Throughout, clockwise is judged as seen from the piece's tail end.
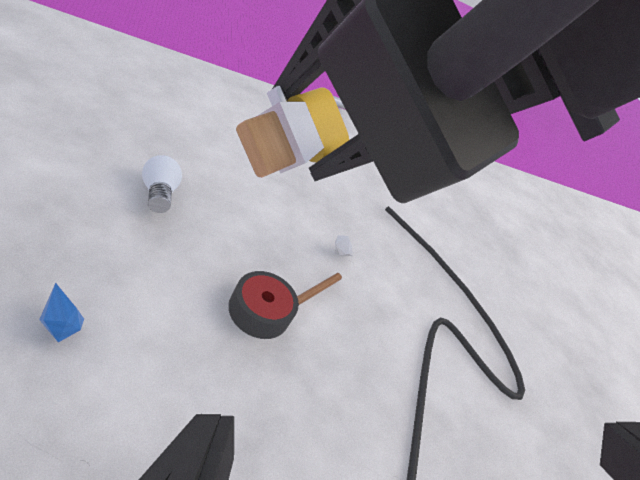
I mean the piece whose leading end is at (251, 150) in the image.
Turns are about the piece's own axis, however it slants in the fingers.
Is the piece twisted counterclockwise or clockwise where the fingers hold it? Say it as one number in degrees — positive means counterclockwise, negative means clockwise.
+8
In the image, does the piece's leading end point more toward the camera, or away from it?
Toward
